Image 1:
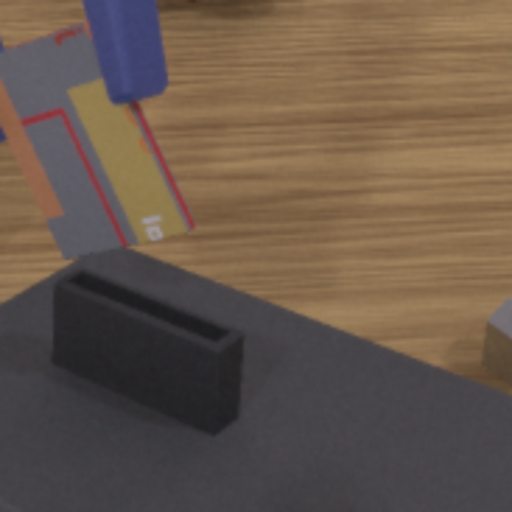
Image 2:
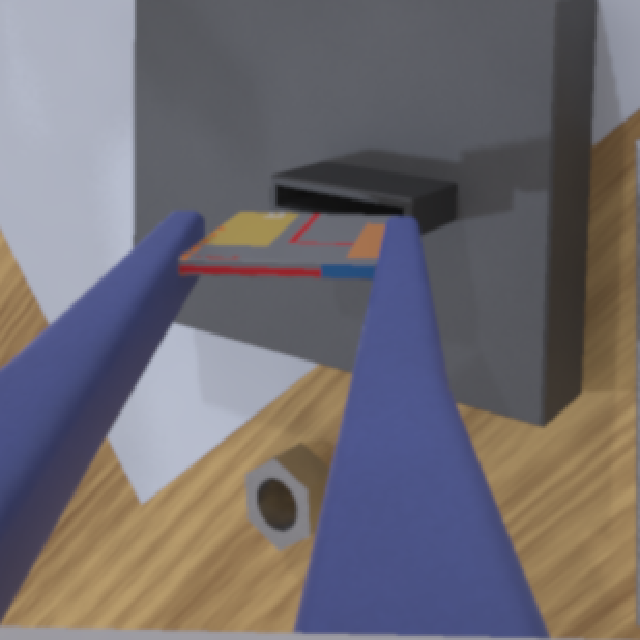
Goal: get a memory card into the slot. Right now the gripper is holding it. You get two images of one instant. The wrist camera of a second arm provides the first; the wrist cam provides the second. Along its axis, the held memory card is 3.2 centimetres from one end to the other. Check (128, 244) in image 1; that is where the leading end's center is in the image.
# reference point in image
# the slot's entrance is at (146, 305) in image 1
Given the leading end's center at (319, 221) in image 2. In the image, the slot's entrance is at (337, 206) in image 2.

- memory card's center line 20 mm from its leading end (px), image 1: (68, 117)
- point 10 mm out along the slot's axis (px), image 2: (296, 220)

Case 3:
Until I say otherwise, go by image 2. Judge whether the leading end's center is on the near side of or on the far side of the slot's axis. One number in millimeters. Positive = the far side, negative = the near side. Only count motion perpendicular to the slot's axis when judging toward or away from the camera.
-3.1

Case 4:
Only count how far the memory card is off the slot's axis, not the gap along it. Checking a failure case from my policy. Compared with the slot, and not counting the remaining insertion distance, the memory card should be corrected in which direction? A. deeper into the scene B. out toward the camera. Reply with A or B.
A

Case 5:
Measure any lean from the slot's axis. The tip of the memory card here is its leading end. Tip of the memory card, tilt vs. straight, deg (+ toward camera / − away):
-29°

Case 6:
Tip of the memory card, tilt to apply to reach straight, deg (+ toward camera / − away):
29°
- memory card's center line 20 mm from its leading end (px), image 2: (295, 248)
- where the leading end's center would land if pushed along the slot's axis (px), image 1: (126, 298)
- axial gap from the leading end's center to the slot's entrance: 8.7 mm

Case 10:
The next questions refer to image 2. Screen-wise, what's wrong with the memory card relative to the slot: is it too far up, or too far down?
It's too far down on the screen.

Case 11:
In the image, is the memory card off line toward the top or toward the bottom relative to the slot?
Toward the bottom
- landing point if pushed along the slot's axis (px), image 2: (353, 208)
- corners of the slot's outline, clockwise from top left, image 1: (66, 280), (82, 271), (231, 331), (216, 342)
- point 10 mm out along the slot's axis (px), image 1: (149, 242)
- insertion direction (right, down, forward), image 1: [0.02, 0.93, 0.36]

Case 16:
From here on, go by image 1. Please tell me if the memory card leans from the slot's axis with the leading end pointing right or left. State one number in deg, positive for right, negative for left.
27
